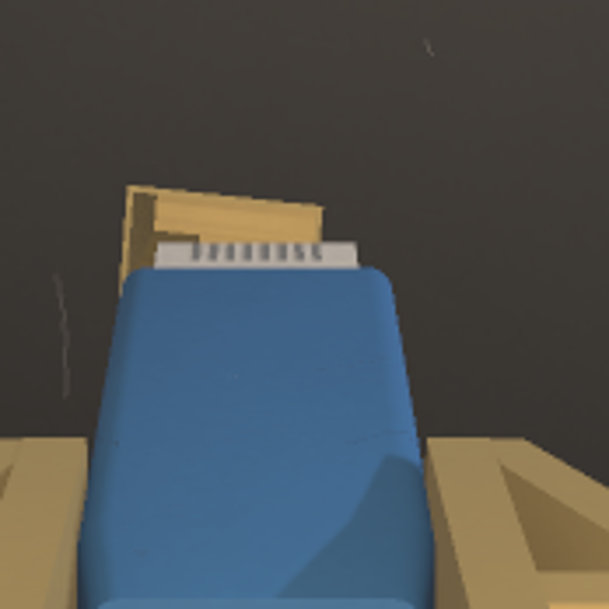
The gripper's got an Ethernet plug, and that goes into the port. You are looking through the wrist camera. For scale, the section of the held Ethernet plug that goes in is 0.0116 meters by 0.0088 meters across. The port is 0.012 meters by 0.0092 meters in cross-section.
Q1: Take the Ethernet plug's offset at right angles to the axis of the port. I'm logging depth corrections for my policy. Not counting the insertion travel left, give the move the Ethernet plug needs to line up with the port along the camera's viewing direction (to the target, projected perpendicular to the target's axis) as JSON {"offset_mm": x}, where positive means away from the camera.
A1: {"offset_mm": 3.0}

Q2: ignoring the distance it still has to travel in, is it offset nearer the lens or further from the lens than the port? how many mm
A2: nearer the lens, 3.0 mm

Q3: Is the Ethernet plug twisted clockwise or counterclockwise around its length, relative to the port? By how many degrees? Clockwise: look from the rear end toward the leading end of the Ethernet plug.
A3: counterclockwise, 5°

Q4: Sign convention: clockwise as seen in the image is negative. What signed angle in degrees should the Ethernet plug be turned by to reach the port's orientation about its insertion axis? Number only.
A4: -5

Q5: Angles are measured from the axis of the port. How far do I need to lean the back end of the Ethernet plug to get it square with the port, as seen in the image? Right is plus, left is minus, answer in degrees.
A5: -5°

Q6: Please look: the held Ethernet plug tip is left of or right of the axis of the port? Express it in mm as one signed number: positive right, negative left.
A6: 2.9

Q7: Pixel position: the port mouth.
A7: [220, 252]

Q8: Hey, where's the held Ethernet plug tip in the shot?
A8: [256, 295]

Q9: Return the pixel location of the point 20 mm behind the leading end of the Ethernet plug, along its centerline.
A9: [256, 412]

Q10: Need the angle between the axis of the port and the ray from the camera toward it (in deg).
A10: 18°

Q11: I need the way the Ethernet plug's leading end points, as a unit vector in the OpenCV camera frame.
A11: [0.00, -0.23, 0.97]

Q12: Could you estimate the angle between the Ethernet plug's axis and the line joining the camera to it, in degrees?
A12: 18°

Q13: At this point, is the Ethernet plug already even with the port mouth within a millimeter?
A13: no

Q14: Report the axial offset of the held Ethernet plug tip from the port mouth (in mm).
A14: 15.1 mm

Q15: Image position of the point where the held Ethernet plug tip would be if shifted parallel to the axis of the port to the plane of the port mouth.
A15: [276, 225]

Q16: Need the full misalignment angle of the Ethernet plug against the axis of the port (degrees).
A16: 5°
